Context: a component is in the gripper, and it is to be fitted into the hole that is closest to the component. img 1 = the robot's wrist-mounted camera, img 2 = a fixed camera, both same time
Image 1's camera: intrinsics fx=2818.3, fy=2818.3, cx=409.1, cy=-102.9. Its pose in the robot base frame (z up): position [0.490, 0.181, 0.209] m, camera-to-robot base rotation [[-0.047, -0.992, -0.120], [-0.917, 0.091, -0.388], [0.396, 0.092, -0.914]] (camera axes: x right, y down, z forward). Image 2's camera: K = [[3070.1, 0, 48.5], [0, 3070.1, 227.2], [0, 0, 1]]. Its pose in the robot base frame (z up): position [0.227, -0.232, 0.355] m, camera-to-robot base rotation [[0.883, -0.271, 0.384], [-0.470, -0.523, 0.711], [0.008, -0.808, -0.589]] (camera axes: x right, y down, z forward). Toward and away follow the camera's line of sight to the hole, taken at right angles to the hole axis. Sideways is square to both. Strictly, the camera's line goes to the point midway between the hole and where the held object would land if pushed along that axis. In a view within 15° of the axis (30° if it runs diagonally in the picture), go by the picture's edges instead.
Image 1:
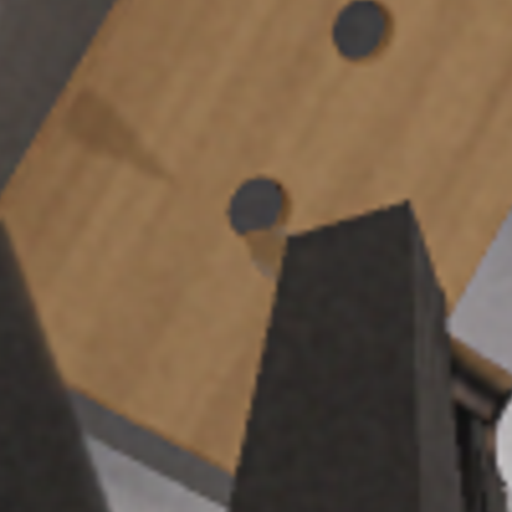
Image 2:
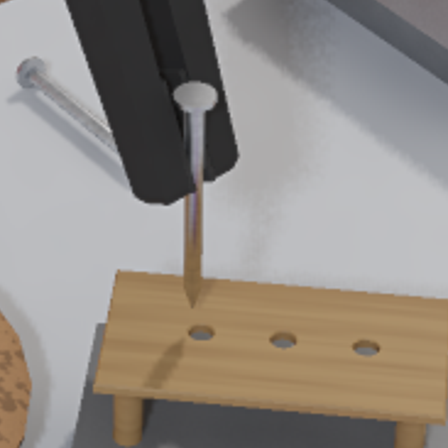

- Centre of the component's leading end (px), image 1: (247, 233)
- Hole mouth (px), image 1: (260, 210)
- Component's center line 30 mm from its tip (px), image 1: (438, 359)
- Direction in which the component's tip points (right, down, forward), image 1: [-0.41, -0.13, 0.90]
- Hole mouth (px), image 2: (201, 331)
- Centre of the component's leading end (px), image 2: (192, 307)
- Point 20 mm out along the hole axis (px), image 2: (205, 237)
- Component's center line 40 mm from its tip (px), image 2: (194, 117)
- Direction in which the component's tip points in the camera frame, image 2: [0.02, 0.79, 0.62]
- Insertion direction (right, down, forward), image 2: [-0.01, 0.81, 0.59]
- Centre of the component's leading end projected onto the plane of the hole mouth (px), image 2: (191, 325)
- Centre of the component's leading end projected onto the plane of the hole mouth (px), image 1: (228, 222)

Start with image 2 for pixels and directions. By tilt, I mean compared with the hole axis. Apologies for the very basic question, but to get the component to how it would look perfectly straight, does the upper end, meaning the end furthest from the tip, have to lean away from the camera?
Yes

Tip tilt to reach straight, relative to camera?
2.0° toward the camera.

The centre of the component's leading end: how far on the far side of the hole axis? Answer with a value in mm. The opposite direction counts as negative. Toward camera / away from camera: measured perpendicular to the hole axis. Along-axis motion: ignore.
+1.7

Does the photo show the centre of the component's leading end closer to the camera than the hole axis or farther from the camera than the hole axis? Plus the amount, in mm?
Farther, 1.7 mm

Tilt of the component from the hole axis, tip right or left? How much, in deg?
Right, 1.5°

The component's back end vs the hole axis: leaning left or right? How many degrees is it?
Left, 1.5°
